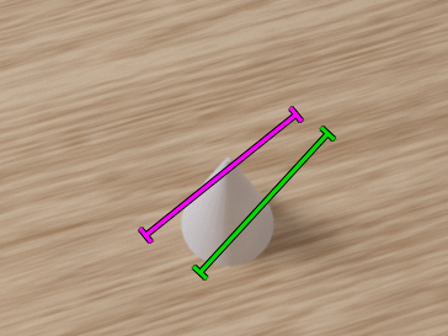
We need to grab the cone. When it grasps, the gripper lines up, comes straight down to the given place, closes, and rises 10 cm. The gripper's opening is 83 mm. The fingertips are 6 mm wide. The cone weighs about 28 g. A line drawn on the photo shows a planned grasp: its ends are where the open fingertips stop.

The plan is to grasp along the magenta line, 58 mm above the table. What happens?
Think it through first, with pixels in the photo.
Open fingertips: (145, 235) and (296, 114)
Way in: clear.
The fingers overlap it by 7 mm from their tips.
Width at the pads: 6 mm
Once gripped, the pads press on it about 15° from head-on.
Weight: about 28 g
Center of mass: (227, 207), 0 mm horizontally from the middle of where it's gripped
The pads can hold that.
Answer: It's held firmly, and lifts cleanly.
